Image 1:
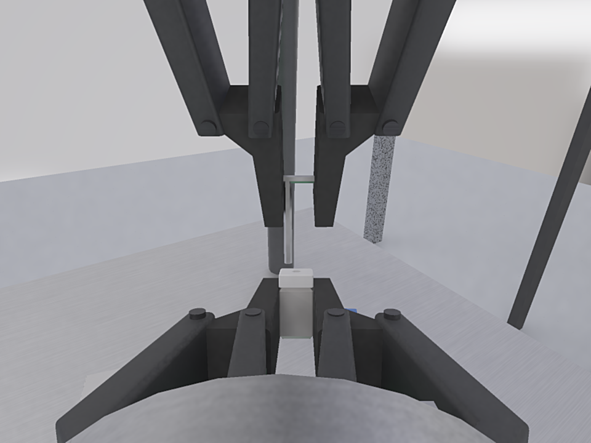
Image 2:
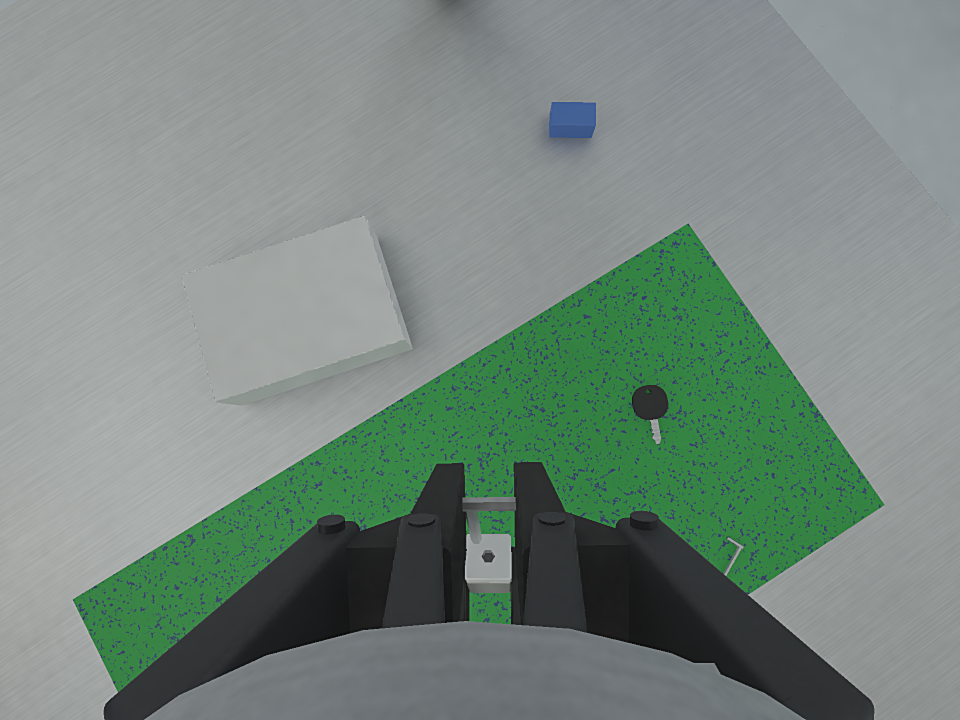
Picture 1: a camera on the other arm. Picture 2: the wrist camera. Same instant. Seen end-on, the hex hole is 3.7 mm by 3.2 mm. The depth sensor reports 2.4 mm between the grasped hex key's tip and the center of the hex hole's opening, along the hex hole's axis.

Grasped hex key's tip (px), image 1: x=288, y=263
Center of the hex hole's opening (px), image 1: x=296, y=271
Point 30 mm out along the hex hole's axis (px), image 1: x=296, y=190
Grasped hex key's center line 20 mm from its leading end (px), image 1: x=287, y=211
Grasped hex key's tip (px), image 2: x=476, y=538
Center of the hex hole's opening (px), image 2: x=488, y=556
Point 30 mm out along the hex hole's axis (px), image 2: x=485, y=527
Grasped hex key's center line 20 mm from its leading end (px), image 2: x=472, y=519
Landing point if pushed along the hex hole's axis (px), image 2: x=476, y=541
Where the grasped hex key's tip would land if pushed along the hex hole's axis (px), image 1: x=288, y=269
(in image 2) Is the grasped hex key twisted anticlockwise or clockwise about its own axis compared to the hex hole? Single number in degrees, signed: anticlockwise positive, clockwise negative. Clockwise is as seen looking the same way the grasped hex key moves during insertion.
1
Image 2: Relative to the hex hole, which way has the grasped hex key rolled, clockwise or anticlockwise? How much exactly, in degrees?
Anticlockwise, 1°
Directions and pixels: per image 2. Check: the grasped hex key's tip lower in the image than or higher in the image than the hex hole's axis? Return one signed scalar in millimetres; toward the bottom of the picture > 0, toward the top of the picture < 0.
-4.0
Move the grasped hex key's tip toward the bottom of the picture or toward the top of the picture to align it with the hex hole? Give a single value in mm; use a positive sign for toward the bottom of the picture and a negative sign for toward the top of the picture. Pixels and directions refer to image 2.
4.0
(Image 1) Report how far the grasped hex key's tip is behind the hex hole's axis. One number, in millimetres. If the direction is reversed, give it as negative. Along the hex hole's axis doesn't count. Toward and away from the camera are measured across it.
4.1
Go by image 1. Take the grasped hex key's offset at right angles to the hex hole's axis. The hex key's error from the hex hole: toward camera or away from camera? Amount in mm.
Away from camera, 4.1 mm.
